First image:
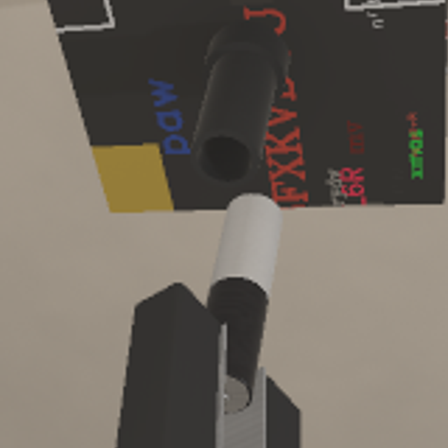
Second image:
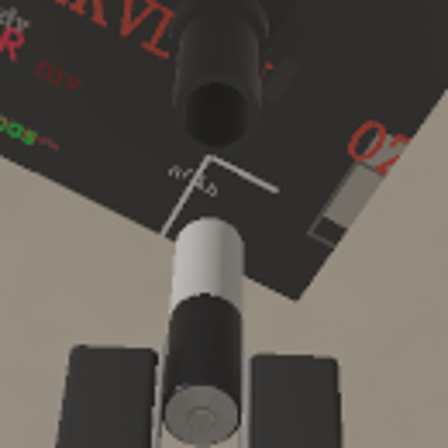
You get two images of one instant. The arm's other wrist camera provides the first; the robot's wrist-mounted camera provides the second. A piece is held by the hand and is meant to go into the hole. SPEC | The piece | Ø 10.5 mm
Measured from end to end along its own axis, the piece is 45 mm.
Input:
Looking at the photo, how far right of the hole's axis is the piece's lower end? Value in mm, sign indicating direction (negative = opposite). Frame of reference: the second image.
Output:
-0.1

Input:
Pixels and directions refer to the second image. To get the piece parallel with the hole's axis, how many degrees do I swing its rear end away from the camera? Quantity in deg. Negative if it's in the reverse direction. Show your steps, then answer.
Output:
If it were straight, the piece would be seen about 29° from end-on
It's seen about 29° from end-on
Its rear end leans 29 - 29 = 0°
Final answer: 0

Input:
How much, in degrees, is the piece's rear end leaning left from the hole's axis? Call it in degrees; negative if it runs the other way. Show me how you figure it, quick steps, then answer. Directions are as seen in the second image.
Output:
Tip at [209, 247]
30 mm back along its center line: [204, 355]
If it were straight, that would be at [204, 355]
The difference has a component of 0.0 px right
At about 7.26 px/mm, that's 0.0 / 7.26 = 0.0 mm
Its rear end leans asin(0.0 / 30) = 0° that way
Final answer: 0

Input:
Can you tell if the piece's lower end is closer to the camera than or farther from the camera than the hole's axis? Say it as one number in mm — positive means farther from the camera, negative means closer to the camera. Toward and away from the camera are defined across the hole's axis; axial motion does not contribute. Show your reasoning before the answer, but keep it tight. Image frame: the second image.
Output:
The second image: tip at [209, 247], hole at [215, 115]
The first image: tip at [254, 215], hole at [224, 159]
Let g be the gap along the axis, d the offset away from the second image's camera, and s the offset to the right in the second image
s ≈ -0.1 mm
In the second image it looks 20.0 mm out along the axis: 0.4 g + 0.91 d = 20.0
In the first image it looks 8.5 mm out along the axis: 0.62 g - 0.57 d - 0.54 s = 8.5
Solving: g = 24.1 mm, d = 11.4 mm
Final answer: 11.4
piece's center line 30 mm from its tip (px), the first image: [231, 331]
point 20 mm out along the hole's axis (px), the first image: [209, 222]
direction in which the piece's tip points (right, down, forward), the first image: [0.15, -0.76, 0.63]
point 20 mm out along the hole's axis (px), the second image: [213, 170]
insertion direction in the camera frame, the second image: [0.03, -0.60, 0.80]
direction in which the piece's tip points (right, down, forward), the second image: [0.03, -0.60, 0.80]
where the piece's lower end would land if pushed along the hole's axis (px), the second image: [212, 177]
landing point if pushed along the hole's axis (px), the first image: [270, 136]

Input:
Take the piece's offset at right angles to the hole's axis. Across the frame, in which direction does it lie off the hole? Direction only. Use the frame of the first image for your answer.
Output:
right

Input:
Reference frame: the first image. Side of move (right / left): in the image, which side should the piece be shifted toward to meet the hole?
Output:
Left
